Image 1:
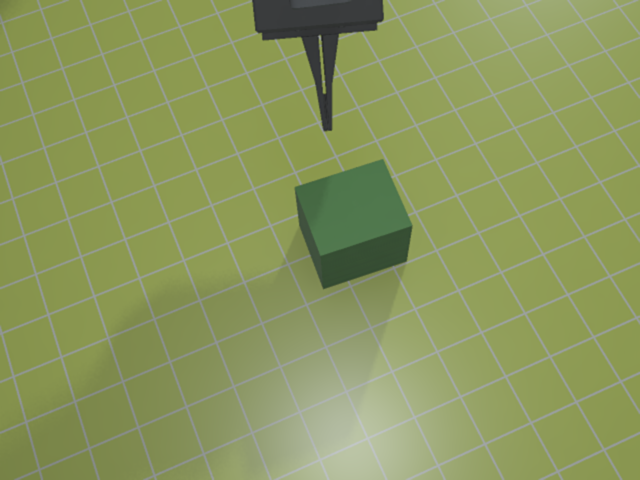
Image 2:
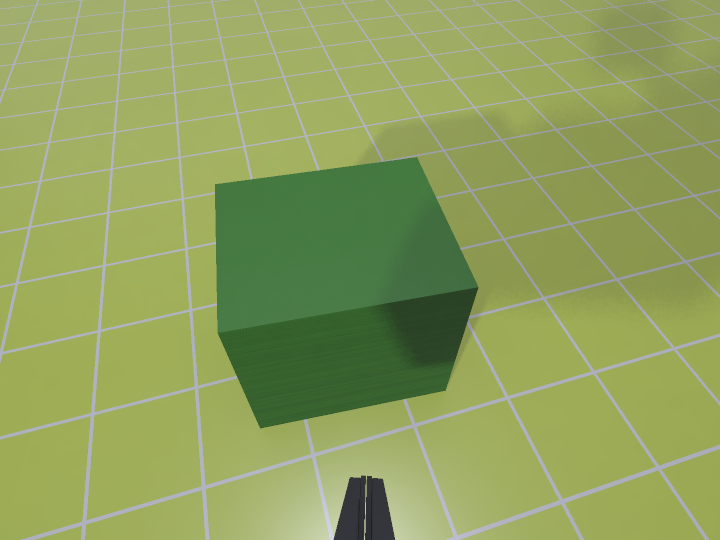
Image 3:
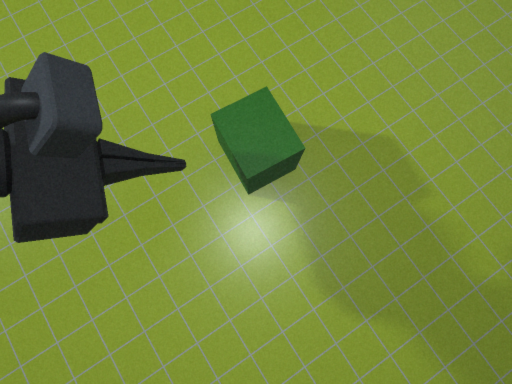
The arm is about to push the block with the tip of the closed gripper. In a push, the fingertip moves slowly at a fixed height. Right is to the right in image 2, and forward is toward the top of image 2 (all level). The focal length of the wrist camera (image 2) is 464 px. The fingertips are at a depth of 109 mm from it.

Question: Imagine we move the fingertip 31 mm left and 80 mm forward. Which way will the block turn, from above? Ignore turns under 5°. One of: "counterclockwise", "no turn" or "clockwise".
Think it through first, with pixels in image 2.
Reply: The push goes from (365, 493) to (275, 245).
In image 2, it goes mostly up.
The center of mass is at (337, 294). Projected to the push's height, it's at (334, 248).
The push's line passes left of the center of mass.
Pushing up, left of the center of mass, turns it clockwise.
Answer: clockwise

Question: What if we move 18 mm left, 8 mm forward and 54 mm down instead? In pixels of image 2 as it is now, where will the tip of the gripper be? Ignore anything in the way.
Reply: (311, 510)

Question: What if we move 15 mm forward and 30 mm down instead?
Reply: (364, 466)
